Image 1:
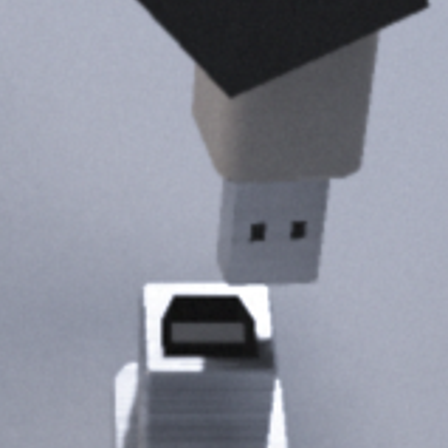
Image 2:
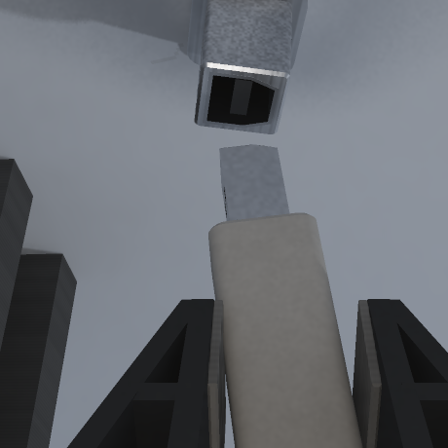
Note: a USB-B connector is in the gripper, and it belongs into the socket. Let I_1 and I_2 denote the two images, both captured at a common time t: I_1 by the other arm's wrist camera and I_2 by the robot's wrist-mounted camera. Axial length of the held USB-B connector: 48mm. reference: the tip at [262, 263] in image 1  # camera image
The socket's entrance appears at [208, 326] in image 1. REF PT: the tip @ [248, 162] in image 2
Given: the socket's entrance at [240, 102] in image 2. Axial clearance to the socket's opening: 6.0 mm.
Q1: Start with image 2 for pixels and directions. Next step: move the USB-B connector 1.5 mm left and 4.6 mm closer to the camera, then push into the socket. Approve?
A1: No. Tilt the USB-B connector's rear end 10.4 degrees left and 2.1 degrees closer to the camera, pivoting on its tip. Turn it 8.1 degrees clockwise, as seen from its rear end. Then make that move, and push it straight in.
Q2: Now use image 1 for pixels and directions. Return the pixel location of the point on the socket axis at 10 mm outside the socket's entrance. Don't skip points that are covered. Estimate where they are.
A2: [215, 245]
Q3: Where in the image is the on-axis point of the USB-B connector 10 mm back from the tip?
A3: [272, 164]
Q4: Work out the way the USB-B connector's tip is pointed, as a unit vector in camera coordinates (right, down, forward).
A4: [-0.11, 0.83, 0.55]
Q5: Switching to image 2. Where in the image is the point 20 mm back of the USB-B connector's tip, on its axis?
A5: [271, 300]
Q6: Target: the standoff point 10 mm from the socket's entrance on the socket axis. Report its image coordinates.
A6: [236, 164]
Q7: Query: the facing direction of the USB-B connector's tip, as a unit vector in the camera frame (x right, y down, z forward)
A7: [-0.14, -0.85, 0.50]
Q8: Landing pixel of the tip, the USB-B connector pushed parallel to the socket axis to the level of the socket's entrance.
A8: [250, 126]
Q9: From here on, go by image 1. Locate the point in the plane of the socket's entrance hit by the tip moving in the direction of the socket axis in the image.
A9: [256, 310]
